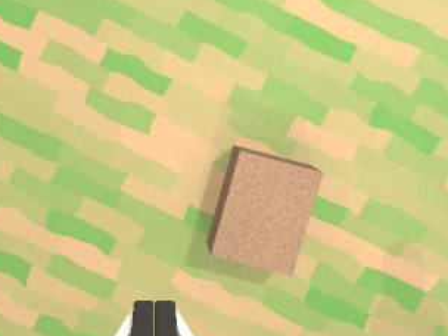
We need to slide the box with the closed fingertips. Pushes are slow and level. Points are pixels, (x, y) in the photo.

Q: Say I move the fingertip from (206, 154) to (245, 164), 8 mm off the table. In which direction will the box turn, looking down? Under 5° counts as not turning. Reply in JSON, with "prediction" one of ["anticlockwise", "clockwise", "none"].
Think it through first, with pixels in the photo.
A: In the photo, it goes mostly right.
The center of mass is at (262, 209).
The push's line passes above the center of mass.
Pushing right, above the center of mass, turns it clockwise.
Answer: {"prediction": "clockwise"}
